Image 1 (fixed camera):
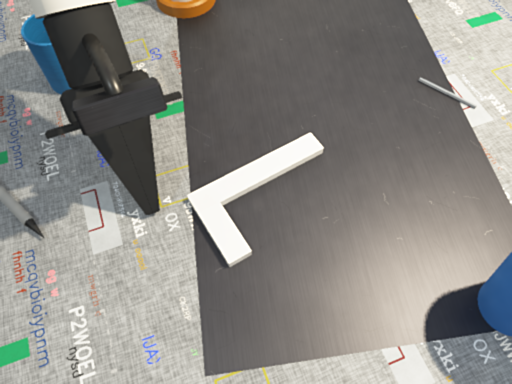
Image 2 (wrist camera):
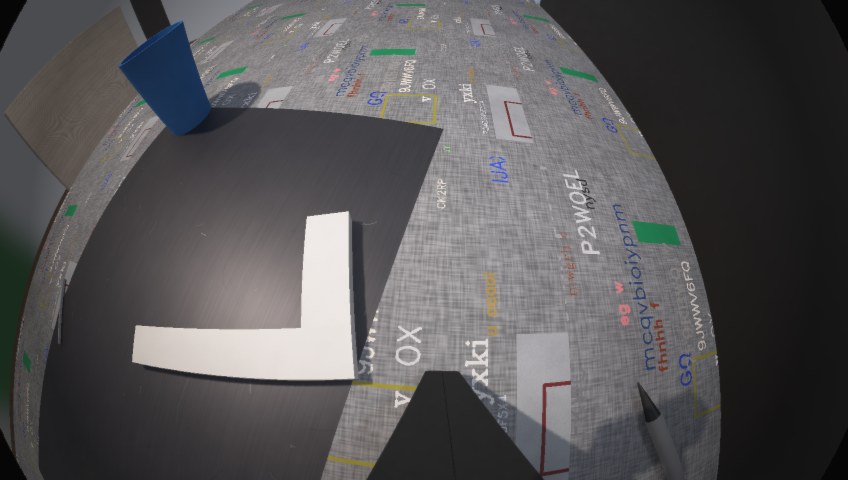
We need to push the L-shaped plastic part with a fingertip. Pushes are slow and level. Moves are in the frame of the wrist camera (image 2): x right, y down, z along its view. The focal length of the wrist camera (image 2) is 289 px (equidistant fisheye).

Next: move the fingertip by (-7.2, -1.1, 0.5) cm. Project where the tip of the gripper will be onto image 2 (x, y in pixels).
(298, 345)

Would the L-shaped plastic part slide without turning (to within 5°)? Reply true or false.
true
